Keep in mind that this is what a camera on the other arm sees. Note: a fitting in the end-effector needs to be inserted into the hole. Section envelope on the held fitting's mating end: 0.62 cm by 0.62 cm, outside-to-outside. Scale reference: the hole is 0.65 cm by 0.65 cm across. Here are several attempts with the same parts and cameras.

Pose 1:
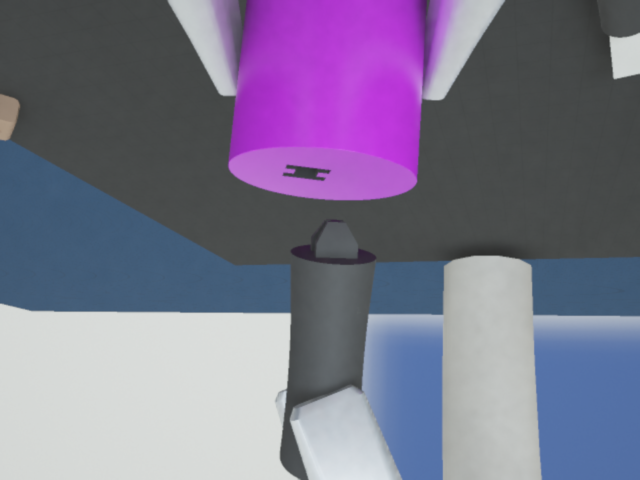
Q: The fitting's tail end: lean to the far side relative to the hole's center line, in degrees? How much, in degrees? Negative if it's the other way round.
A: 19
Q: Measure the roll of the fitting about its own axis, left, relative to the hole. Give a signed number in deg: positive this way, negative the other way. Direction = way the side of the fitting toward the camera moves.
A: 0
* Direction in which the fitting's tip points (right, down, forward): [0.06, -0.98, -0.17]

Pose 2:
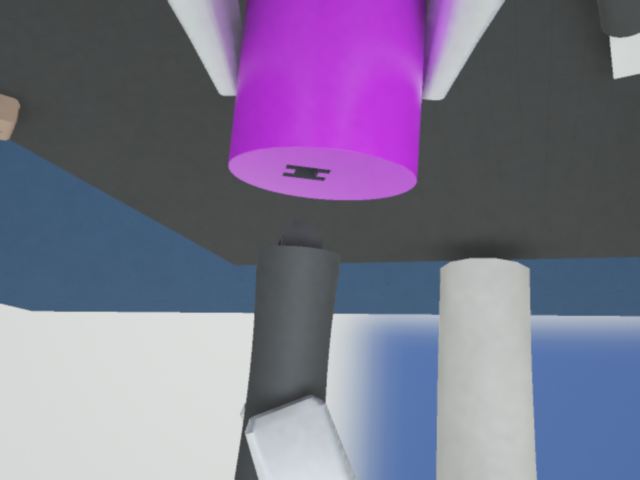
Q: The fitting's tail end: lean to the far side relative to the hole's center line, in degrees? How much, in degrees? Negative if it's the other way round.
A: 0
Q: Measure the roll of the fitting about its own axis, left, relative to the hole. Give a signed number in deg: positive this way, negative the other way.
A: 0
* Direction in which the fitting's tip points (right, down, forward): [0.08, -0.98, 0.17]
